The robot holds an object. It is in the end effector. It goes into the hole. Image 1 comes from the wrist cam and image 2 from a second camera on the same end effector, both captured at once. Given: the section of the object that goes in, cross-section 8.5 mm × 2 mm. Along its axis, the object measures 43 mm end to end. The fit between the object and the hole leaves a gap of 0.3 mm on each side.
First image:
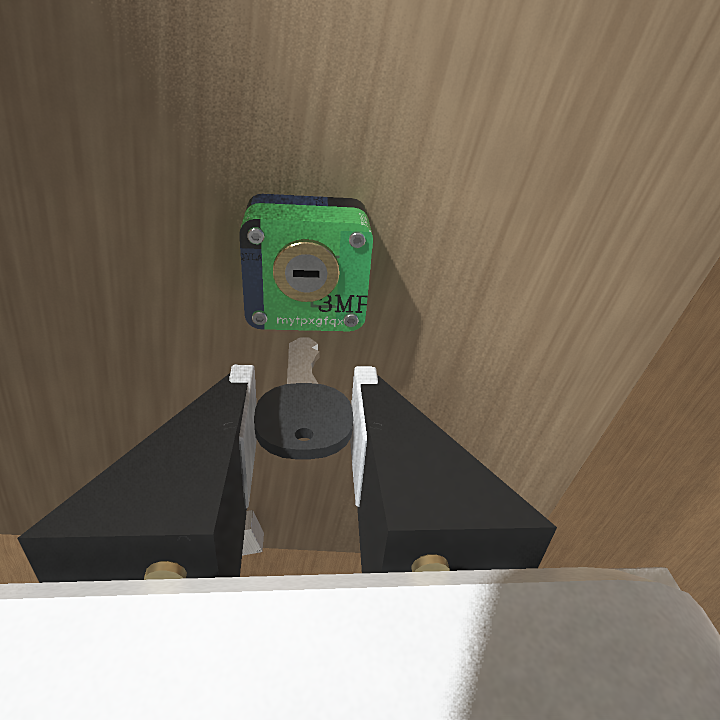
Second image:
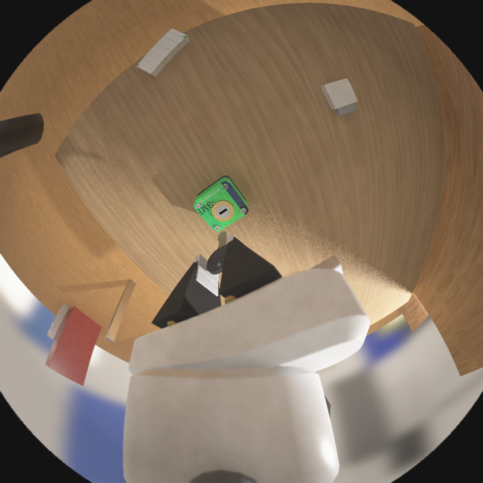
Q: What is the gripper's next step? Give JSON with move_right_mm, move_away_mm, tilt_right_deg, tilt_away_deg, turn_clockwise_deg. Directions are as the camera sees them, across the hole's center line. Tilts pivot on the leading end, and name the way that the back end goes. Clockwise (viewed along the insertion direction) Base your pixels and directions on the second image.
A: {"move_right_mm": 0.0, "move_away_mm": 0.2, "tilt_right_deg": 0, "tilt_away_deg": 0, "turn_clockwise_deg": 0}
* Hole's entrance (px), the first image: (306, 273)
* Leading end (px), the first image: (304, 340)
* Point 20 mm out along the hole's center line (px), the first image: (305, 302)
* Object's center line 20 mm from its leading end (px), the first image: (304, 385)
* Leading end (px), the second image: (222, 232)
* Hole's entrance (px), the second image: (223, 211)
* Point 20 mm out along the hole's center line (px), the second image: (222, 220)
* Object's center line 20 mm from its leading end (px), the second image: (221, 247)
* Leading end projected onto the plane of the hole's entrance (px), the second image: (223, 211)
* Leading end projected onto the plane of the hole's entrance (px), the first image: (305, 274)
